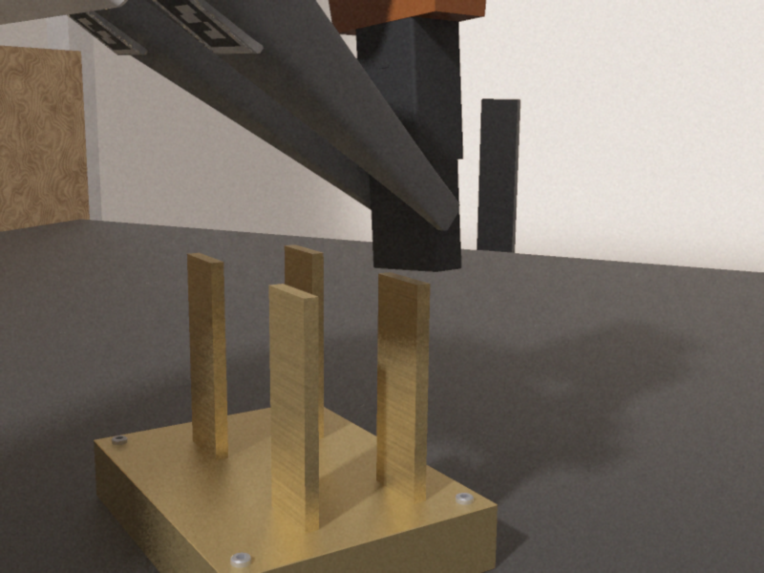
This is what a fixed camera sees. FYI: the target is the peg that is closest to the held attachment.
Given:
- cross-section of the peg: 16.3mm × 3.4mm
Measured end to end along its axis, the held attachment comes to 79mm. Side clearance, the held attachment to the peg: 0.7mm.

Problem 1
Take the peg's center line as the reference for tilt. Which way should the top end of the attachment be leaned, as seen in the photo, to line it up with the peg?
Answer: Right
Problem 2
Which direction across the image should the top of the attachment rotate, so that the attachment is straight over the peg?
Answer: Right
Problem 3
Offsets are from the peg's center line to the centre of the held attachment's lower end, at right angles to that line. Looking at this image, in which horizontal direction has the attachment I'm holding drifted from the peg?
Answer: To the right.
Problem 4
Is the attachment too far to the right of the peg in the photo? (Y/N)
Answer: Y
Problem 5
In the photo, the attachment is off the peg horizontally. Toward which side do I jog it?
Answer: The left side
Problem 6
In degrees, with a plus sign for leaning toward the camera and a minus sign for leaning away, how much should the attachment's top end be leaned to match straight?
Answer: +5°
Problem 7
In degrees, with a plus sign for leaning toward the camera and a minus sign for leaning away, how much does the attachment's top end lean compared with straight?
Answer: -5°
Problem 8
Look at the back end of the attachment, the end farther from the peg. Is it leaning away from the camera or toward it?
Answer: Away
